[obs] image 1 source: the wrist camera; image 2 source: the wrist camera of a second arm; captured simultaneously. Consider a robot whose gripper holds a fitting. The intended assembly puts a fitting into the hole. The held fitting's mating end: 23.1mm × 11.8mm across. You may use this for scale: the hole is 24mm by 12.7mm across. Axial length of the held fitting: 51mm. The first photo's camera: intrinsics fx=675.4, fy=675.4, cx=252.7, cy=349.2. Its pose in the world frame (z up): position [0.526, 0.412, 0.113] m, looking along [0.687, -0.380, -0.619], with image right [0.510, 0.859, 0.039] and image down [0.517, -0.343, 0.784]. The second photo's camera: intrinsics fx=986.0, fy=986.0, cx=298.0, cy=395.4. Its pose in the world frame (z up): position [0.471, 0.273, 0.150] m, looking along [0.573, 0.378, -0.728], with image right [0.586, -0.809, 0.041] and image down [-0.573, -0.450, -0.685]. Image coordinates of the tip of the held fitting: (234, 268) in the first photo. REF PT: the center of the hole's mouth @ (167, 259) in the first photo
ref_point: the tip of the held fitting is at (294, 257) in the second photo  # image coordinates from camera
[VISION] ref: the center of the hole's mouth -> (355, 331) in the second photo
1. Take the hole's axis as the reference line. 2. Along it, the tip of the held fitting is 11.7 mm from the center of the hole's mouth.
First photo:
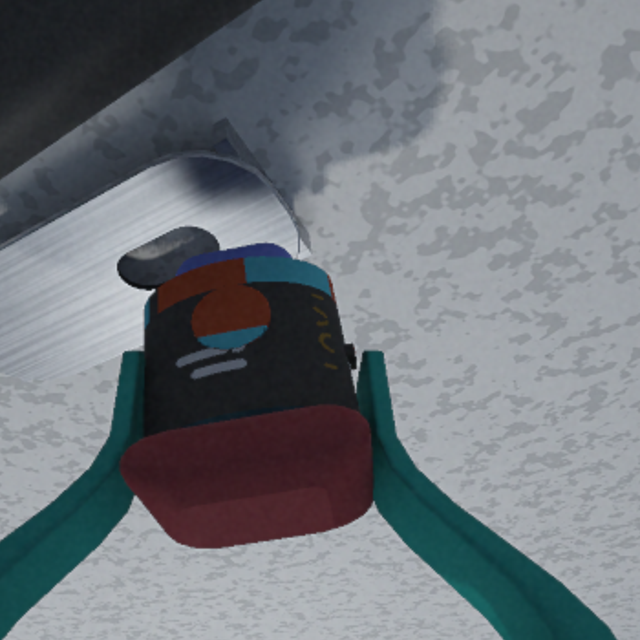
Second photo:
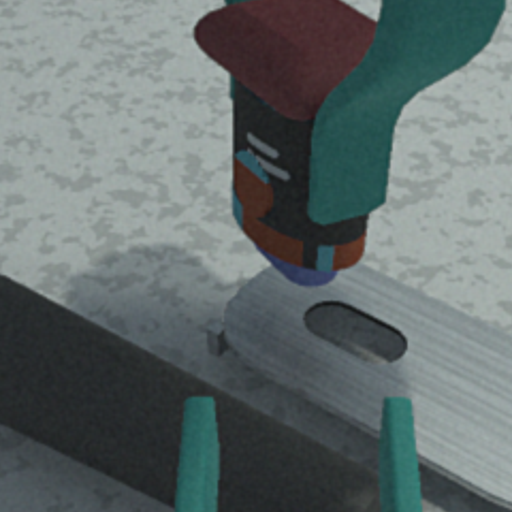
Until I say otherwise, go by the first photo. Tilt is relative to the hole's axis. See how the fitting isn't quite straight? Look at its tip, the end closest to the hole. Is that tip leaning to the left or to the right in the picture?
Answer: Left
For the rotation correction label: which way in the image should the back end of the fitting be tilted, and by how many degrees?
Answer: Left, 3°
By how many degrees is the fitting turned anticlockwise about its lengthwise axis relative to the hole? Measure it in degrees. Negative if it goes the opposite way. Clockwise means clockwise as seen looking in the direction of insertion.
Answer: -21
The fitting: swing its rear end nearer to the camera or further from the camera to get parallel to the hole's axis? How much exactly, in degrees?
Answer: 2 degrees nearer
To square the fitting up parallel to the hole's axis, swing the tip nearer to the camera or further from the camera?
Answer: further
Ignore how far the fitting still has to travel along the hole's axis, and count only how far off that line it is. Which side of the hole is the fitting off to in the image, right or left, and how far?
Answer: Right, 13.4 mm
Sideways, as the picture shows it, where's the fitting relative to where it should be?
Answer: Too far right
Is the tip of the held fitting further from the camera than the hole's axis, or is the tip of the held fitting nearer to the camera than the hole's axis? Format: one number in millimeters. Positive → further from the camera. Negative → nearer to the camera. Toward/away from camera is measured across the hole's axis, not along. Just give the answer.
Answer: -9.4
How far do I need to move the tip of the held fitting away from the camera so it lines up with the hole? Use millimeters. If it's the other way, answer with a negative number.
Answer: 9.4
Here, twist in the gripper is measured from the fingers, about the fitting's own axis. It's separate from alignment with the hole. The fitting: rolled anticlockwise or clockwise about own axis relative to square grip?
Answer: anticlockwise
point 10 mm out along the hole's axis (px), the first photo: (166, 294)
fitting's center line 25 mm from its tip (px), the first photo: (245, 376)
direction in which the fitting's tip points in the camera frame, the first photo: [-0.09, -0.81, 0.58]
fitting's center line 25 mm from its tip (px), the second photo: (301, 149)
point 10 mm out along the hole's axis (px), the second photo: (359, 295)
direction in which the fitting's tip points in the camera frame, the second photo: [-0.06, 0.73, 0.68]
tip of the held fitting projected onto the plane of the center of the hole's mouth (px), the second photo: (292, 299)
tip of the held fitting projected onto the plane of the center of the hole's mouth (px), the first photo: (233, 228)
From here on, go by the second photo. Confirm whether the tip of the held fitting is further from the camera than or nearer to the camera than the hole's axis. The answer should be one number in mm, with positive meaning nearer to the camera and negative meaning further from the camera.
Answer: -8.6
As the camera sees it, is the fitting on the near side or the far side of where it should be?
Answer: the far side
